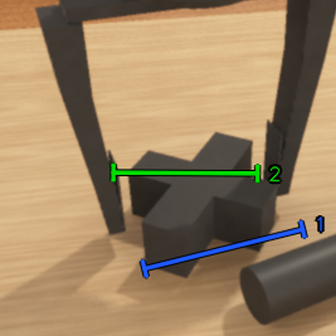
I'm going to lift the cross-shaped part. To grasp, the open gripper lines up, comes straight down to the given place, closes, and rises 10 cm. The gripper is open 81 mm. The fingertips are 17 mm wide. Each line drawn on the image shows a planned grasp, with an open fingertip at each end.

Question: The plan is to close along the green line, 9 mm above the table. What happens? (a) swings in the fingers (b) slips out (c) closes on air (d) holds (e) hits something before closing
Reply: d
